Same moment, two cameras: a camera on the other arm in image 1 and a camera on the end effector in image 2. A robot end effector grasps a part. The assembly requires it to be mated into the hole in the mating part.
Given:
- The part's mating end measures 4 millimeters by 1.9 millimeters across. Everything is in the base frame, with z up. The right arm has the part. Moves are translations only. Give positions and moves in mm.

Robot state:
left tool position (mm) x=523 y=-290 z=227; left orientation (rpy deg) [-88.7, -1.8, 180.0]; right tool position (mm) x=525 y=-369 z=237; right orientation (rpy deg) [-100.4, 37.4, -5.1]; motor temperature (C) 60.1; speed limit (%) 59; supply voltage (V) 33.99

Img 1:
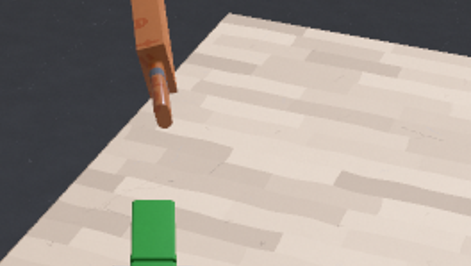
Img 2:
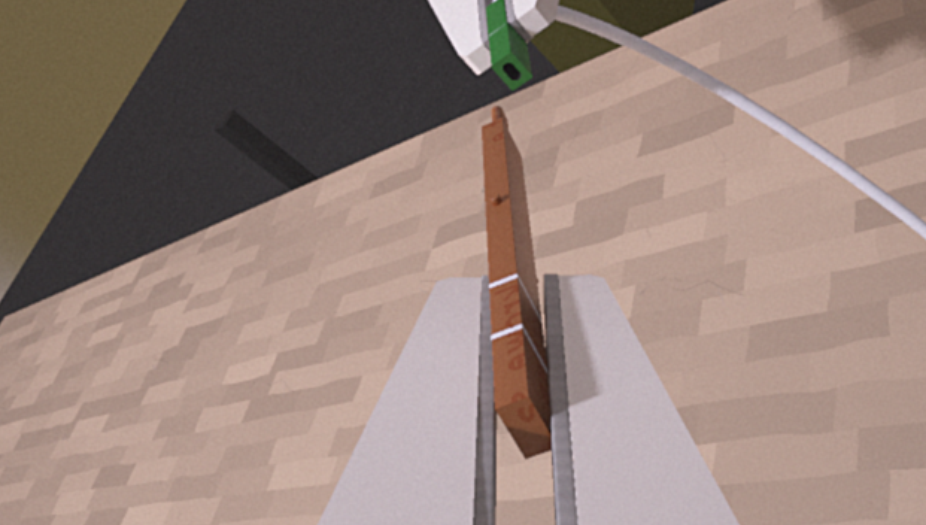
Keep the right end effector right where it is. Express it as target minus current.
x=0 y=0 z=0
